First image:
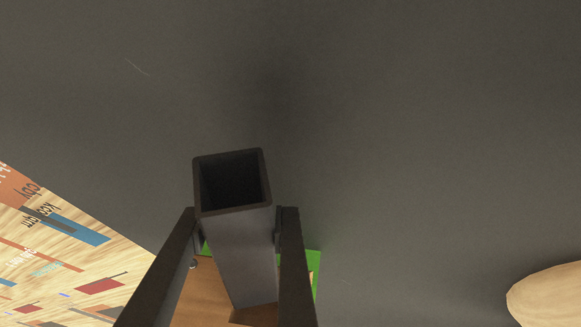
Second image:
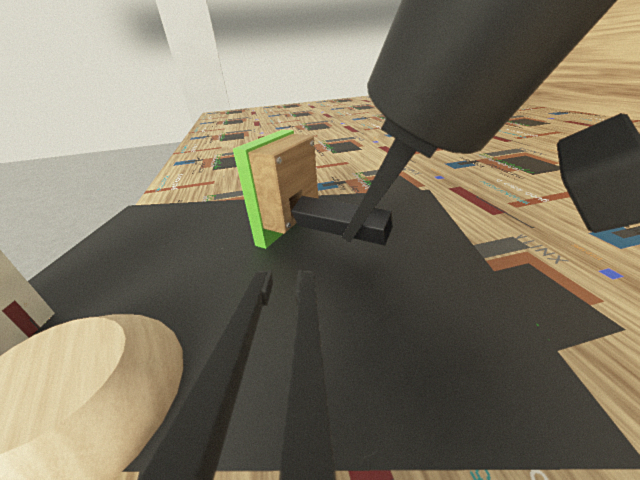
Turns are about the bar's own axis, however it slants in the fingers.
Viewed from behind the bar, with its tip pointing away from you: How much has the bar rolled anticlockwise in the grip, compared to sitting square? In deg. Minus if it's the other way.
+11.3

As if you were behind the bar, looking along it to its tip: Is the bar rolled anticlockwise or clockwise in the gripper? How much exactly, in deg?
11.3° anticlockwise
